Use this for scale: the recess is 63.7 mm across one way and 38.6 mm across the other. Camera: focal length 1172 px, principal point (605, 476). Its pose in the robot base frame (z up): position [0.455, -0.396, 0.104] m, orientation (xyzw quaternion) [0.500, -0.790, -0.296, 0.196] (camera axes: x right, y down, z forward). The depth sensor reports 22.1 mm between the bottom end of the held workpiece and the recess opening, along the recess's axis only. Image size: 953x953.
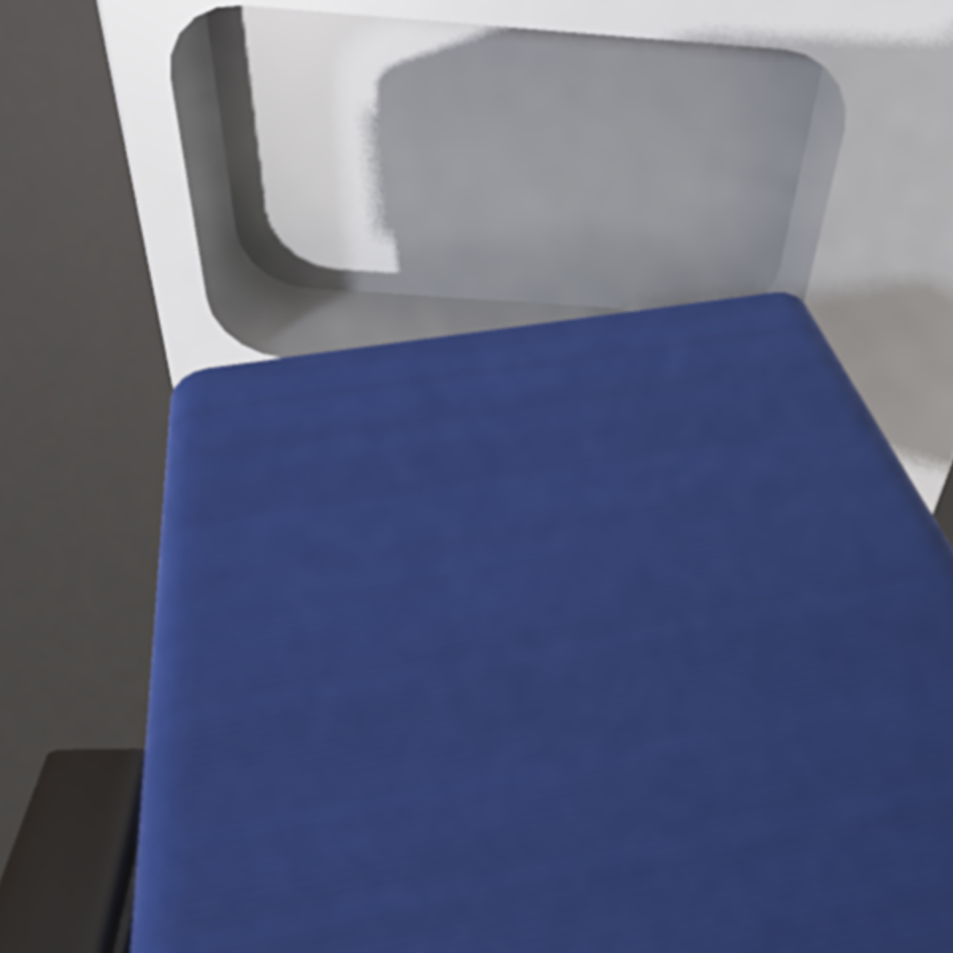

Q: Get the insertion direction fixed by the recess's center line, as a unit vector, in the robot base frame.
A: [0.00, 0.00, -1.00]

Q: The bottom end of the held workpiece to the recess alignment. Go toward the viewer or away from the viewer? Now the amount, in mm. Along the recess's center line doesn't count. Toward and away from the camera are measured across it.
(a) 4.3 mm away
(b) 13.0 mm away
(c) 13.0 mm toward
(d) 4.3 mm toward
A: c

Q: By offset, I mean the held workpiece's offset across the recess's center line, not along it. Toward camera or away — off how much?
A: 13.0 mm away from the camera.

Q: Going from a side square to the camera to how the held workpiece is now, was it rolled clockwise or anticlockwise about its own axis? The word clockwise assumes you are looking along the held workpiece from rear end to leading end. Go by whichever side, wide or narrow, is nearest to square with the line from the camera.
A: Clockwise

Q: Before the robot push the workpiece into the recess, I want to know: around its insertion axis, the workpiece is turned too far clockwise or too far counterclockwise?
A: Too far counterclockwise

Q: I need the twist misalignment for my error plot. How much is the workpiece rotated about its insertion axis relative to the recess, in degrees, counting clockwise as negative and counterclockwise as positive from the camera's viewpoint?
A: 5.2°

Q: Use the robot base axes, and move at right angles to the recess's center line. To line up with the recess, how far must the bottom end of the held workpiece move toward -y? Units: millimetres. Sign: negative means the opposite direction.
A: 5.1

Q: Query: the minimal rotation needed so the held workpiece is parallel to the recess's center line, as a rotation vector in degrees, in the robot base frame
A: [-10, 7, 0]

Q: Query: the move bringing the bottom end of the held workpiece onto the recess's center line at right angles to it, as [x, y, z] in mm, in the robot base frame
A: [12.2, -5.1, 0.0]

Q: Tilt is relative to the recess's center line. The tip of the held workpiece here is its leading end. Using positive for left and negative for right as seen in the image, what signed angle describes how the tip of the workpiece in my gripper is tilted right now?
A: 12.0°

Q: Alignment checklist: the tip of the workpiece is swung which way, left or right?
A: left

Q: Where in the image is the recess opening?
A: (509, 217)

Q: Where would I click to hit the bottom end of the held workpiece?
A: (511, 459)

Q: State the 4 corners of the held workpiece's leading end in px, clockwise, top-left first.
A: (169, 373), (805, 289), (772, 524), (246, 611)

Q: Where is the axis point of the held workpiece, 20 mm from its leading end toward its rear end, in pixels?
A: (550, 618)

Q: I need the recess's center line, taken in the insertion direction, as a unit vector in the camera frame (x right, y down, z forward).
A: [-0.01, -0.66, 0.75]

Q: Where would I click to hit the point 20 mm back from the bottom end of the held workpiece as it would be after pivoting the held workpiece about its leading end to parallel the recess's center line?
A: (499, 618)

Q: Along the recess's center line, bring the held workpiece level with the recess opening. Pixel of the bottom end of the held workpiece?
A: (520, 326)

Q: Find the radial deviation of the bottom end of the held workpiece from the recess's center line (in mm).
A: 13.2
